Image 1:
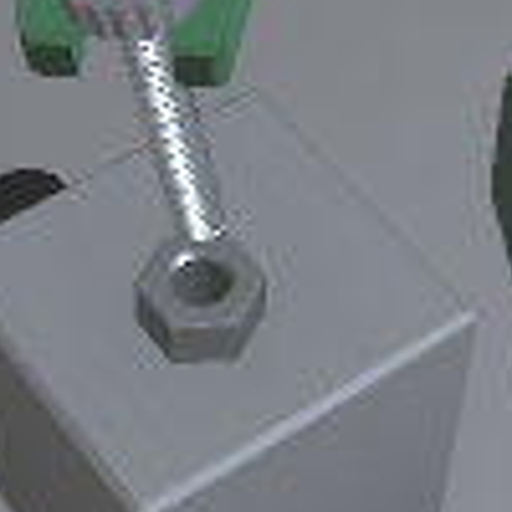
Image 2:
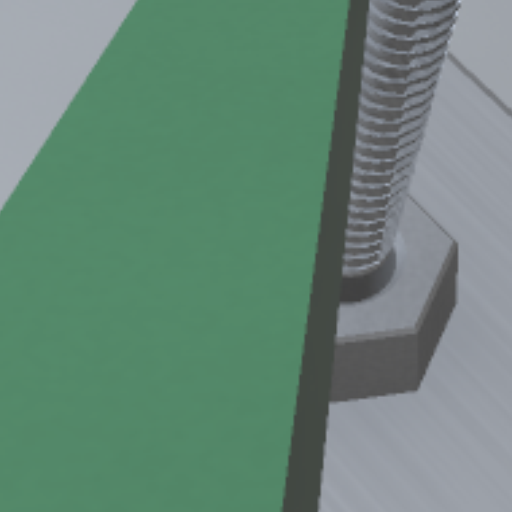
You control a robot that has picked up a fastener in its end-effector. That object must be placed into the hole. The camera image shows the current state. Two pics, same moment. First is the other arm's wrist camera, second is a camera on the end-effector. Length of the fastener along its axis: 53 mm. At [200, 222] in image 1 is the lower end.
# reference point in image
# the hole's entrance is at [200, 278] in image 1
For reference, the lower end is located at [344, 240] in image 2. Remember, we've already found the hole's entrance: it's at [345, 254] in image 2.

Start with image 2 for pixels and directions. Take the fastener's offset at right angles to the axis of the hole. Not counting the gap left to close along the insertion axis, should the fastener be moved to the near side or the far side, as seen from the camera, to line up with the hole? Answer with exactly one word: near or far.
far
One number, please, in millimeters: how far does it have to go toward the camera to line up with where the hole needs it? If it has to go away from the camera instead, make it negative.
-4.2 mm
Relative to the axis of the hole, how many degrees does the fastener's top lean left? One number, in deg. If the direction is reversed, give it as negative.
-9
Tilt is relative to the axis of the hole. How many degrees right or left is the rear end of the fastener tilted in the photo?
9° right.
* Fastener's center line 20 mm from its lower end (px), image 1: [175, 132]
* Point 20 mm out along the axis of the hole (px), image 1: [198, 192]
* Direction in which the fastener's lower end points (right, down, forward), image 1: [0.20, 0.64, 0.74]
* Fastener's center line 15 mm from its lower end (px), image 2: [373, 126]
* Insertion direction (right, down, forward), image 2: [-0.03, 0.69, 0.73]
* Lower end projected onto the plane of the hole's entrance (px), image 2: [346, 295]
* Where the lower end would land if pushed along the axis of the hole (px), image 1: [201, 256]
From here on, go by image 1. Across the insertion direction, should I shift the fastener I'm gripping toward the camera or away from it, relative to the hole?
I should shift it toward the camera.
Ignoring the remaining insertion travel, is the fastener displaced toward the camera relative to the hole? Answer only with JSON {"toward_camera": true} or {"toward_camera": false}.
{"toward_camera": false}
